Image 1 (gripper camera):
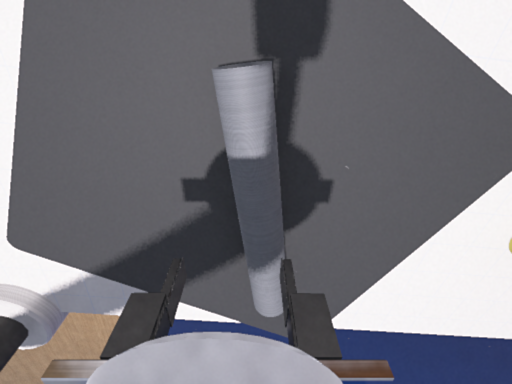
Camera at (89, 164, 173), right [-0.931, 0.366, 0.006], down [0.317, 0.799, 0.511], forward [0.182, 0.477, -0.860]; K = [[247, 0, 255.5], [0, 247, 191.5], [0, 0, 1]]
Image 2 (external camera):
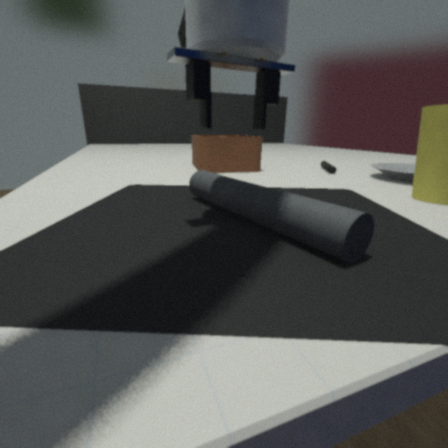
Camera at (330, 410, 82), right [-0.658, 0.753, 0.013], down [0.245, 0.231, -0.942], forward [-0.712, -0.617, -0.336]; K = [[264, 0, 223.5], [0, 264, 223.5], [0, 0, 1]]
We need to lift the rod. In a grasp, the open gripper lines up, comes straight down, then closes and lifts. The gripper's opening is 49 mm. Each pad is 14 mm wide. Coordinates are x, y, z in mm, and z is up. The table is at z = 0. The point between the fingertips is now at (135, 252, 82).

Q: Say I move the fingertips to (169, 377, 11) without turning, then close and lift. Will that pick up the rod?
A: No.
